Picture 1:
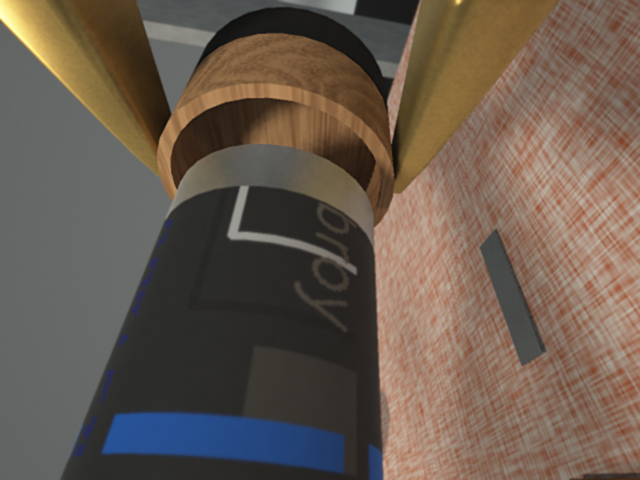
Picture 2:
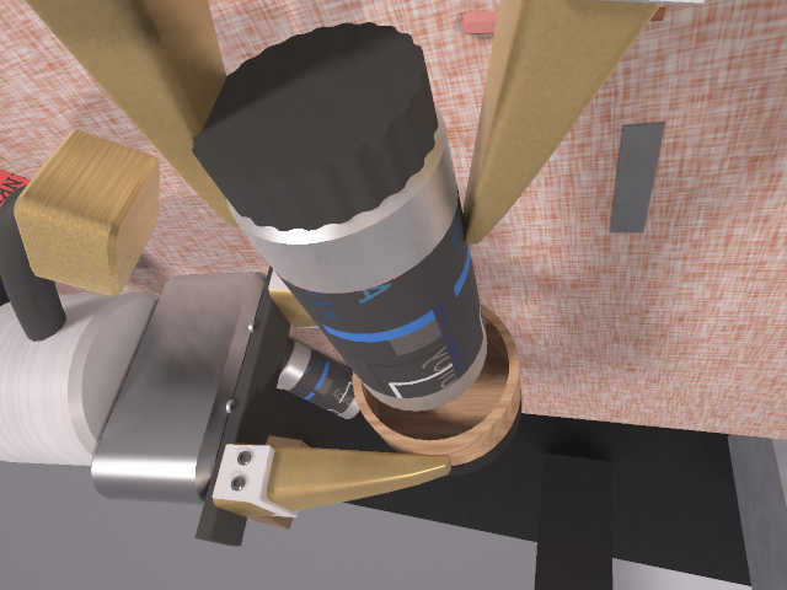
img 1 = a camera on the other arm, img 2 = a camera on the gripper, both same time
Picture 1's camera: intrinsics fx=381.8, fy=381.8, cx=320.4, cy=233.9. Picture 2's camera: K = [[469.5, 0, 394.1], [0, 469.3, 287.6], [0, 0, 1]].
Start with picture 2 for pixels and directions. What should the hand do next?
It's lined up and straight, so guide it straight in.
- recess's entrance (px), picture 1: (277, 190)
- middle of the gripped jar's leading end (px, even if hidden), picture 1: (277, 214)
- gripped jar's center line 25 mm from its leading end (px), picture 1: (261, 307)
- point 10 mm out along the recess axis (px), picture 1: (271, 219)
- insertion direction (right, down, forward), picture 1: [0.06, -0.79, 0.62]
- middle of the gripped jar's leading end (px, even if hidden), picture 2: (420, 348)
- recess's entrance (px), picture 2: (432, 364)
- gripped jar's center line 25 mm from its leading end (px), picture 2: (404, 312)
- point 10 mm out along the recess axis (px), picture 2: (426, 352)
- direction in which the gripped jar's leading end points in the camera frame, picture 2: [0.25, 0.55, 0.80]
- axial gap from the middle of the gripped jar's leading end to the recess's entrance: 10 mm
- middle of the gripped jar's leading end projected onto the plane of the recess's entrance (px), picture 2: (426, 361)
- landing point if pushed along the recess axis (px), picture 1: (282, 185)

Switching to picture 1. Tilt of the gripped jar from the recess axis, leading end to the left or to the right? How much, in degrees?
0.0 degrees
